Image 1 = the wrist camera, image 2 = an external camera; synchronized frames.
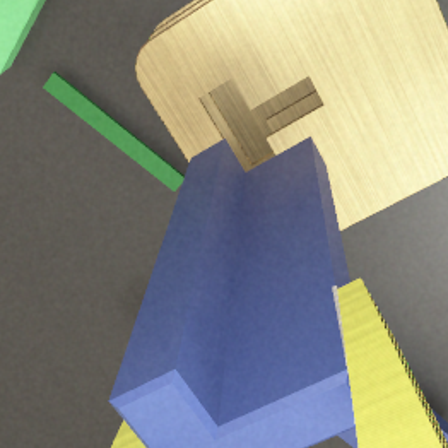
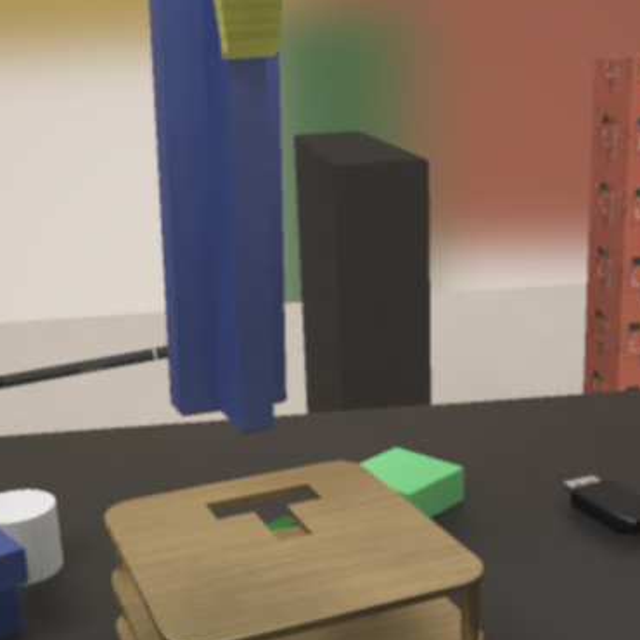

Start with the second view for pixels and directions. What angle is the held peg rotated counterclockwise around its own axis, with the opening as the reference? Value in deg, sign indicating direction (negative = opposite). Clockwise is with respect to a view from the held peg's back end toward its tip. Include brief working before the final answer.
Across its tip, its midline runs from (188, 422) to (289, 409)
Matched to the opening, that would run from (188, 422) to (289, 409)
So it's rolled about 0°
Answer: 0
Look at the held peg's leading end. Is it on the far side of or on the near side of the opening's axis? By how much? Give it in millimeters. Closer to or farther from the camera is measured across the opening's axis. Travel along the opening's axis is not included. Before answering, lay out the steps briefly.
The second view: tip at (239, 415), opening at (275, 514)
The first view: tip at (268, 177), opening at (270, 117)
Let g be the gap along the axis, d the offset away from the second view's camera, and s the offset to the right in the second view
s ≈ -9.0 mm
In the second view it looks 29.8 mm out along the axis: 0.91 g + 0.42 d + 0.01 s = 29.8
In the first view it looks -1.3 mm across the axis (right is positive): -0.99 d - 0.16 s = -1.3
Solving: g = 31.6 mm, d = 2.8 mm
Answer: 2.8 mm to the far side
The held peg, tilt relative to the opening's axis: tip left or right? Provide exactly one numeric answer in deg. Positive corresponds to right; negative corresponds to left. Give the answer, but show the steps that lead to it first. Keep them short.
Tip at (239, 415)
50 mm back along its center line: (234, 250)
If it were straight, that would be at (228, 250)
The difference has a component of 5.2 px right
At about 3.5 px/mm, that's 5.2 / 3.5 = 1.5 mm
Its back end leans asin(1.5 / 50) = 2° that way, so its tip points left
Answer: -2
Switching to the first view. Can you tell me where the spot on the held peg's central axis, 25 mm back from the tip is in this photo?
(267, 206)
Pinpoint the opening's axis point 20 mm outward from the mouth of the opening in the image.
(270, 135)
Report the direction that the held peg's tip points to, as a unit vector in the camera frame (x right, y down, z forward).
[0.05, -0.50, 0.86]
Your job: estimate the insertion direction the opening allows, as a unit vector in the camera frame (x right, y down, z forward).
[0.04, -0.53, 0.85]
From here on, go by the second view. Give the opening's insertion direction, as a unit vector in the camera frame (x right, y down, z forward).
[0.05, 0.96, 0.28]
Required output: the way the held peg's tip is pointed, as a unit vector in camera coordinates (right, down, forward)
[0.02, 0.96, 0.27]
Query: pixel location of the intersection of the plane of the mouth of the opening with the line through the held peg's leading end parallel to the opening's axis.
(246, 512)
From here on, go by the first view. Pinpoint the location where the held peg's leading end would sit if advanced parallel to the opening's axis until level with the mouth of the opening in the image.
(267, 145)
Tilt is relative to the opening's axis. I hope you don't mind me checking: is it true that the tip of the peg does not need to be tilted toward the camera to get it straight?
No
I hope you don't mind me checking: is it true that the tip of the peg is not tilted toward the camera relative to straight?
Yes
